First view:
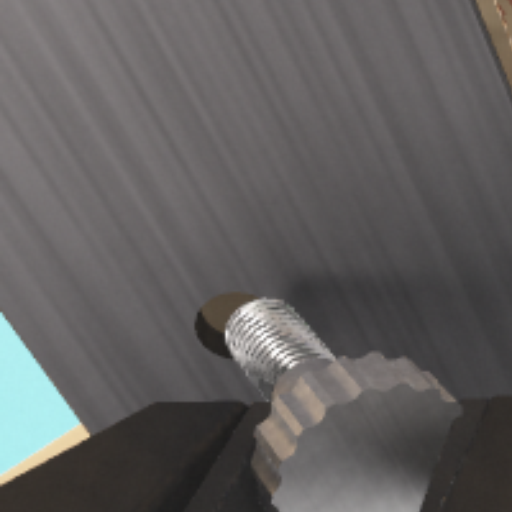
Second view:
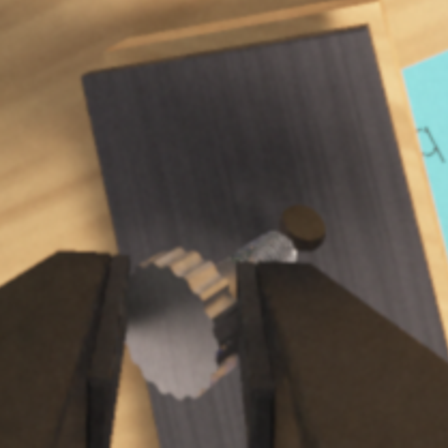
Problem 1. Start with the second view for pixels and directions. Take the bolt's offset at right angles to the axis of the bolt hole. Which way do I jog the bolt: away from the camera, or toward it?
toward

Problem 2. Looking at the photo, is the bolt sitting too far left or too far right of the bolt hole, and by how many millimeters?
Too far left, 1.9 mm

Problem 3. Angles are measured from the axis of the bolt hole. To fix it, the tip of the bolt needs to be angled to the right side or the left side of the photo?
It needs to be angled to the left side.
